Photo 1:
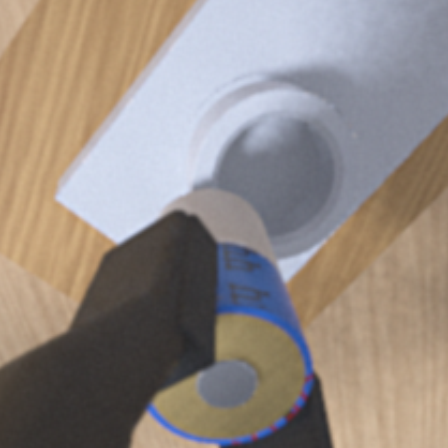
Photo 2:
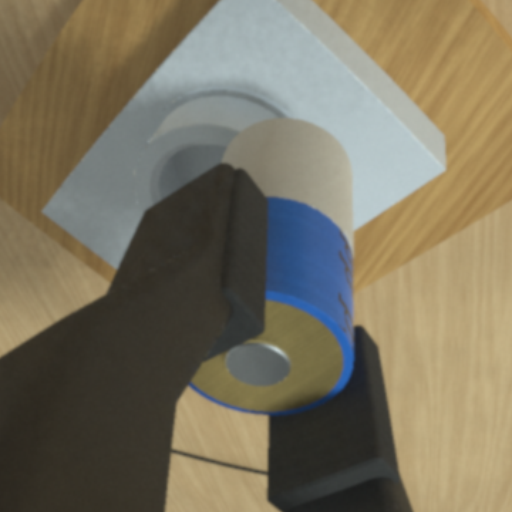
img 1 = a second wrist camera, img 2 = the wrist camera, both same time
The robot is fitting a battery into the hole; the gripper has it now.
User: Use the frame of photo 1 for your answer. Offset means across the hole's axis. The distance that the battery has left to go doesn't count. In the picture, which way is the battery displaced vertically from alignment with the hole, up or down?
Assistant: Down
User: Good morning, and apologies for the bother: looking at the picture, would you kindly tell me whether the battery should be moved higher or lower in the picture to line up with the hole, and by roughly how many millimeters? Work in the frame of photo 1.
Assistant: Higher, by 15 mm
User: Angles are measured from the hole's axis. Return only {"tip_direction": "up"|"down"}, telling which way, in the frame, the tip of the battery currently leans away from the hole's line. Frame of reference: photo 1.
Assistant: {"tip_direction": "up"}
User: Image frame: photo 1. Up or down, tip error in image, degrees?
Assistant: Up 2.4°
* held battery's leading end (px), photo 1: (207,245)
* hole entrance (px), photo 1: (278,181)
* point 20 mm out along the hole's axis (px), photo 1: (300,203)
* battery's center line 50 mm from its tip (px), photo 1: (222,347)
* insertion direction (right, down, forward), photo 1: [-0.18, -0.48, 0.86]
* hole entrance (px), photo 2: (214,200)
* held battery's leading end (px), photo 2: (286,175)
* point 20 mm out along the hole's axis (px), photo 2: (193,246)
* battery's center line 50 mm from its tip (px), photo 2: (265,316)
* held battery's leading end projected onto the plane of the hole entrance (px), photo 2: (290,162)
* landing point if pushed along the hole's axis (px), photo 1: (204,237)
